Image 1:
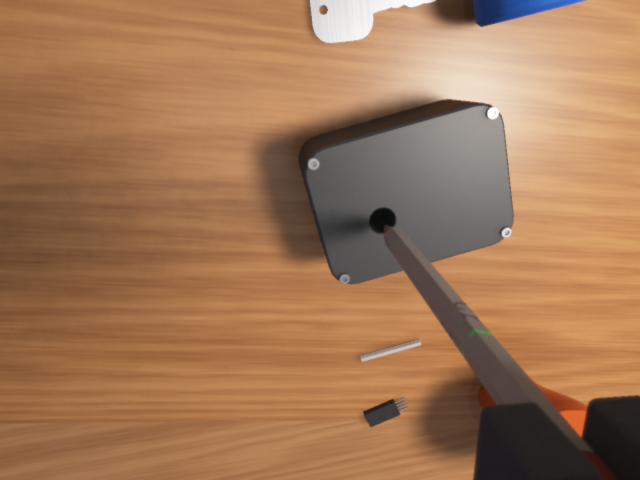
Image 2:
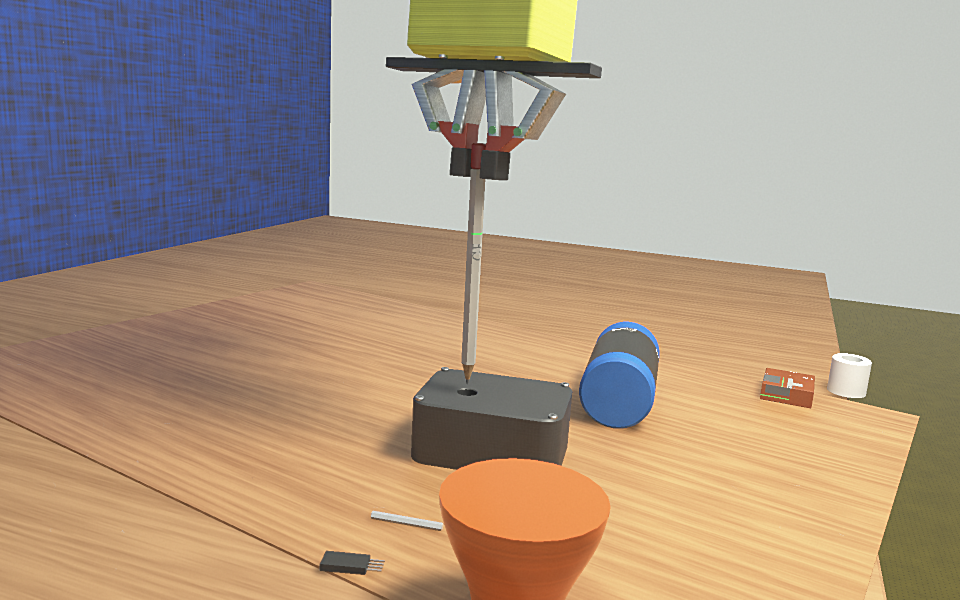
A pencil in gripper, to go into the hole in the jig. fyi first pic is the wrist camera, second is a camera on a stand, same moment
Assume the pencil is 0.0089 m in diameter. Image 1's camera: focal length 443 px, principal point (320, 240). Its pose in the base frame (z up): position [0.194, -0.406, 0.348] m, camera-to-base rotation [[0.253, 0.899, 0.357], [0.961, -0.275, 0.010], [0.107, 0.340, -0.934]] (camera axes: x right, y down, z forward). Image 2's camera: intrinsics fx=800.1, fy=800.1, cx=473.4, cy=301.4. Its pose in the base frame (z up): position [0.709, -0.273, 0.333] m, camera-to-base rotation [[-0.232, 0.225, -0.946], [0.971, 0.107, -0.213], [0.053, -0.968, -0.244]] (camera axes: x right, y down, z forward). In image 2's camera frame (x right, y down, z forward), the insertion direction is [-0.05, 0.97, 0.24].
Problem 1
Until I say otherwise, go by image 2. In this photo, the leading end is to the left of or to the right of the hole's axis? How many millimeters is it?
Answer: Left, 0.3 mm
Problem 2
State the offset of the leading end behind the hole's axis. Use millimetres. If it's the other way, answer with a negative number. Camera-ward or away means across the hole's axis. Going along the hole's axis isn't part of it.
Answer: -0.6
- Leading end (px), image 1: (385, 226)
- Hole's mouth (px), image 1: (382, 220)
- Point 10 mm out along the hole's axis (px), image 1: (388, 228)
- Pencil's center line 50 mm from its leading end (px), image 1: (422, 273)
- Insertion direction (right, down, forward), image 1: [-0.11, -0.34, 0.93]
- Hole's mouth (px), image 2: (467, 392)
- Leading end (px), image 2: (467, 384)
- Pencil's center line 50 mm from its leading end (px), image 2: (471, 303)
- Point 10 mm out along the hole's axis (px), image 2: (468, 376)
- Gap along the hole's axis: 5.3 mm
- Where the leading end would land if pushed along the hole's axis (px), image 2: (466, 392)
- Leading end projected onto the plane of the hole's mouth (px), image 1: (382, 222)
